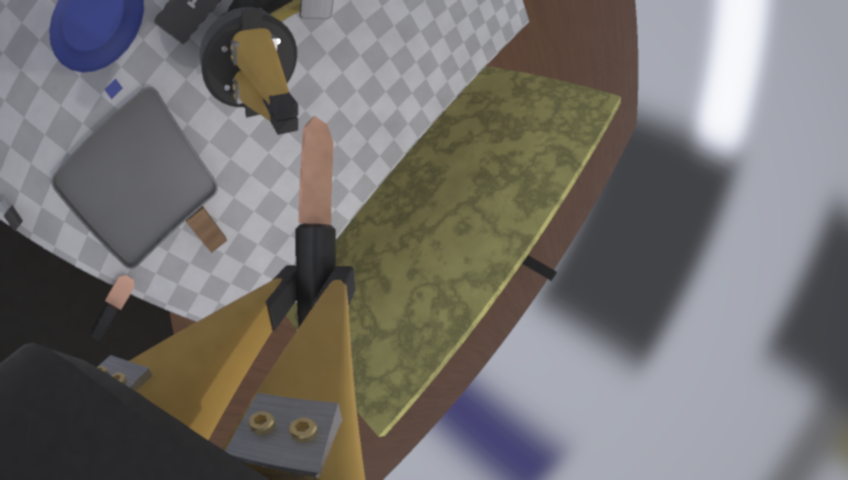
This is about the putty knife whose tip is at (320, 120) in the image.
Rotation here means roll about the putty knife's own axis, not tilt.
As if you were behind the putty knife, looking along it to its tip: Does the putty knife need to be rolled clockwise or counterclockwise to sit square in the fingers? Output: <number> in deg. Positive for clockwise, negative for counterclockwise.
13.3

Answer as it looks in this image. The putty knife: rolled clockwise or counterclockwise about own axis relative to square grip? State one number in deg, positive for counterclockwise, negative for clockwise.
13.3

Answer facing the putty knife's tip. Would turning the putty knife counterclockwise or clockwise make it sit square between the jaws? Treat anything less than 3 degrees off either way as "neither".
counterclockwise
